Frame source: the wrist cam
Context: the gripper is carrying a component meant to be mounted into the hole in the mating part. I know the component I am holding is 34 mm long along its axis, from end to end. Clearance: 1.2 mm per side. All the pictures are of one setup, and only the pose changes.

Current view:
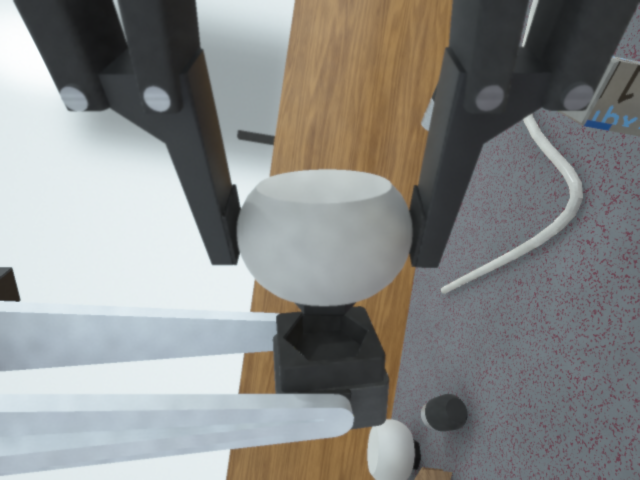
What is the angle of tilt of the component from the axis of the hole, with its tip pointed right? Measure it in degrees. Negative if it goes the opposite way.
0

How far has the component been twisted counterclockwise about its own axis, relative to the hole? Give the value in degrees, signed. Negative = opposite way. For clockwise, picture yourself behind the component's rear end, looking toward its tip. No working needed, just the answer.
-10

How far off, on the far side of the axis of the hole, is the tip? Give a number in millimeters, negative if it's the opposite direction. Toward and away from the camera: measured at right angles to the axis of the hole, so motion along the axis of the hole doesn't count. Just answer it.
3
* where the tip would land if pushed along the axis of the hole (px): [325, 326]

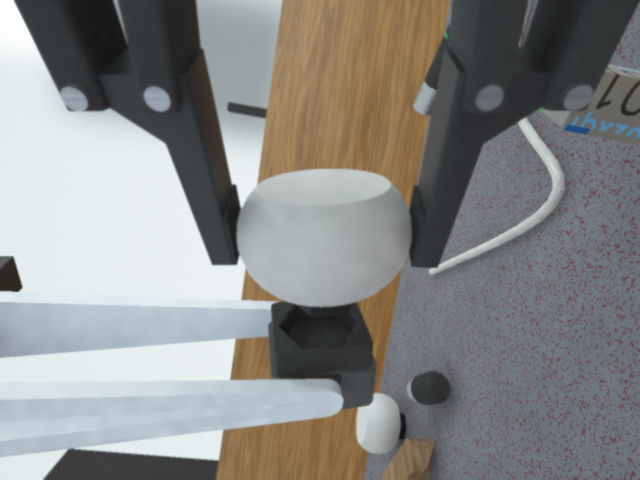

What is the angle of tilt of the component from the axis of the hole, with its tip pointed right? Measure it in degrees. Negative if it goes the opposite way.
2

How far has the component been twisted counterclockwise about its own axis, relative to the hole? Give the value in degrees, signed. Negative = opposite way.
-3

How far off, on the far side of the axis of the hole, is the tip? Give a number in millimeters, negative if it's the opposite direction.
-3
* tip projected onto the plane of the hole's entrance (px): [326, 329]

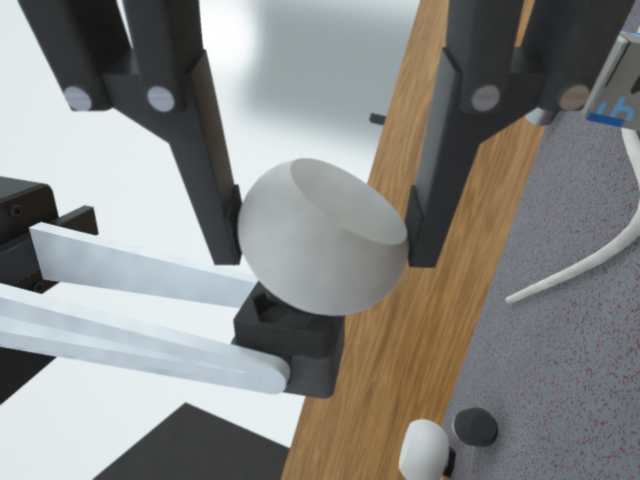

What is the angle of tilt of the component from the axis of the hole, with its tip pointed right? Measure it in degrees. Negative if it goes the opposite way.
-29

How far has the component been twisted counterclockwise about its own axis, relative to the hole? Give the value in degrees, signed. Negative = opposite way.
10

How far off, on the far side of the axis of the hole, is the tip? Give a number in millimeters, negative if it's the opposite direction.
-3
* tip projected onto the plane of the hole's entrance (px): [290, 308]

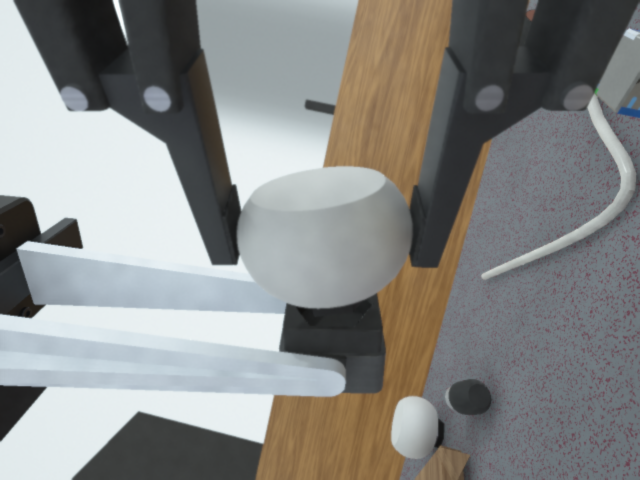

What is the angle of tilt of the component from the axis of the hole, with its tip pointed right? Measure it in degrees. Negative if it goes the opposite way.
8

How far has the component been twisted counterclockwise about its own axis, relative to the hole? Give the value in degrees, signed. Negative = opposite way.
0

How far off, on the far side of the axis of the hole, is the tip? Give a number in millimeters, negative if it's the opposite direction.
-5
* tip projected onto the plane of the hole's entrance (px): [333, 313]

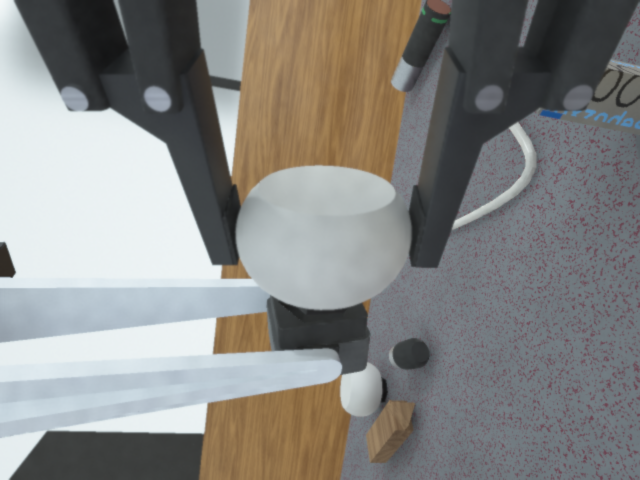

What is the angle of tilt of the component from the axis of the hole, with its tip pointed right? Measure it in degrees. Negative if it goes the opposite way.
-2

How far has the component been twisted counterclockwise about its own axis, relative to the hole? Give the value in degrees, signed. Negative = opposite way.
-3

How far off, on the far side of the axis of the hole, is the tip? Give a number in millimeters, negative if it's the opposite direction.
-12
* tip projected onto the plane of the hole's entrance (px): [319, 322]

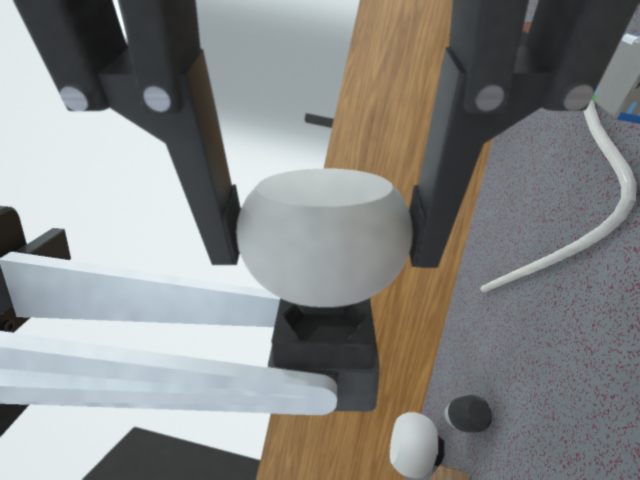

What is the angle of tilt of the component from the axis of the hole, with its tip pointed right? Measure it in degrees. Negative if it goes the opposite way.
0

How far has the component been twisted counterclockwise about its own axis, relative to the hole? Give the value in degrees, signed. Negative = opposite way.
0

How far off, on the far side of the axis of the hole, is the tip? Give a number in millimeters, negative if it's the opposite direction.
0
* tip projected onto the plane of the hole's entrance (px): [324, 315]

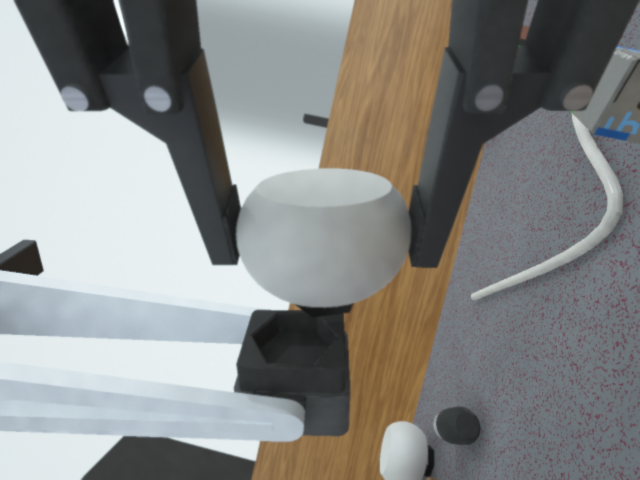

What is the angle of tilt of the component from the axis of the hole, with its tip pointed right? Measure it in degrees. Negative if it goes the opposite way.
0

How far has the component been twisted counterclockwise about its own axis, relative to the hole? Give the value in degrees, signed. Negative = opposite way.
13

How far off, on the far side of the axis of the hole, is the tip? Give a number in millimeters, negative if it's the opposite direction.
6
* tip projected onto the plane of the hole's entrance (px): [324, 322]

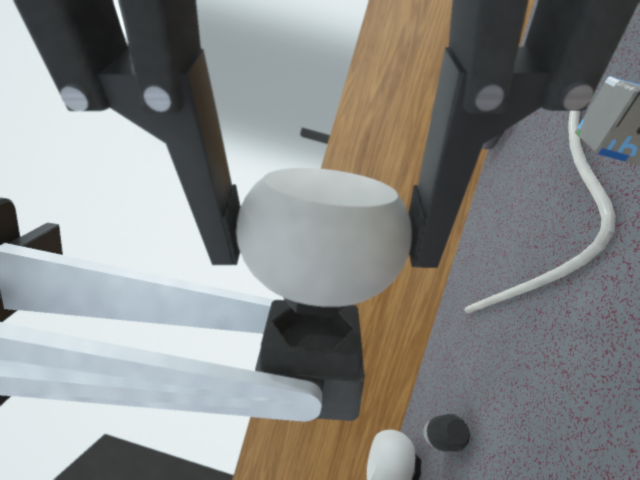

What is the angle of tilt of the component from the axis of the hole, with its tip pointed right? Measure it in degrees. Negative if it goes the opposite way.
-4

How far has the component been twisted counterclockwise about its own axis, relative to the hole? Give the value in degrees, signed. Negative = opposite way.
4

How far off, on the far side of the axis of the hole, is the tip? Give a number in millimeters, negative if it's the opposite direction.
-2
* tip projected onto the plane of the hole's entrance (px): [312, 328]
